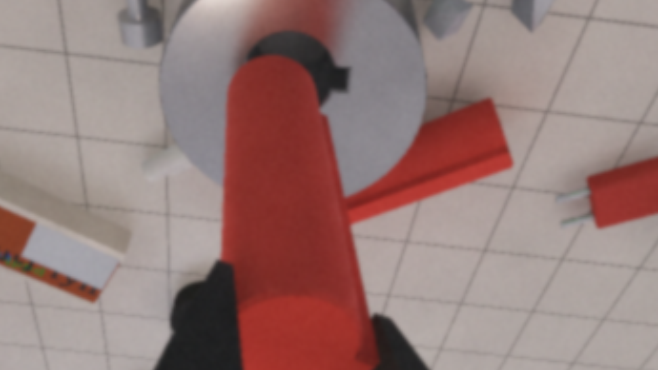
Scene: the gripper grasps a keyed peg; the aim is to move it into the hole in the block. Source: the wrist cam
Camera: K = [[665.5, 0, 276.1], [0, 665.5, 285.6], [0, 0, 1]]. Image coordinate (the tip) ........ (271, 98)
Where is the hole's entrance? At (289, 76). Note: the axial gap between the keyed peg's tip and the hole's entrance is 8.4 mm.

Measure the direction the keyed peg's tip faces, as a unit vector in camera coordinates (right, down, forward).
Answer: [-0.04, -0.65, 0.76]

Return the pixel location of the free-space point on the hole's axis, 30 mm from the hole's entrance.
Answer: (285, 118)

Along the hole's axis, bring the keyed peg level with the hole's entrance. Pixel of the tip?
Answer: (272, 87)

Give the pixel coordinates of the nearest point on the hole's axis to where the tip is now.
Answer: (288, 87)

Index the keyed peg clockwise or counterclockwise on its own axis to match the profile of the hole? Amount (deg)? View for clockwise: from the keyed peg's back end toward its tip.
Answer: 27° counterclockwise

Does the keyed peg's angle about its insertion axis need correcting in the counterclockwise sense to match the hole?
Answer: Yes.

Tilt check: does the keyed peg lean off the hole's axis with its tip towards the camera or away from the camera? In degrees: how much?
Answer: 6° away

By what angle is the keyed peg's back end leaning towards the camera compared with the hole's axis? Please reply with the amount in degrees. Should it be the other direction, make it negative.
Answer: +6

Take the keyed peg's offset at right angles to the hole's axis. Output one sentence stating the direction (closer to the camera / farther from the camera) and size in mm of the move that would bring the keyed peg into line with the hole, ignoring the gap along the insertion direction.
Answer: Move it 5.3 mm closer to the camera.

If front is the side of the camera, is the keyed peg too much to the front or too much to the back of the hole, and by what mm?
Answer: Too much to the back, 5.3 mm.

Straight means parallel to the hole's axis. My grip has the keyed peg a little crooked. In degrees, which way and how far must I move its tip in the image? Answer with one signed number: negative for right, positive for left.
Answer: -5°

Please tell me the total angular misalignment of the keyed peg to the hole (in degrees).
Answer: 8
